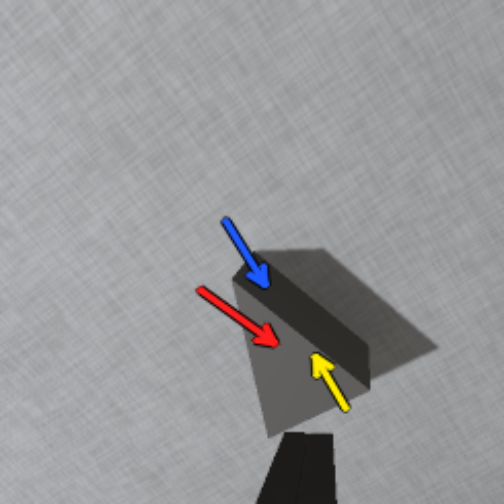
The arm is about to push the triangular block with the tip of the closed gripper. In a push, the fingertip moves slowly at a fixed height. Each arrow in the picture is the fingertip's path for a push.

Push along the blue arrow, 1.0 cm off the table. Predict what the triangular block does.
It slides along with almost no turn.
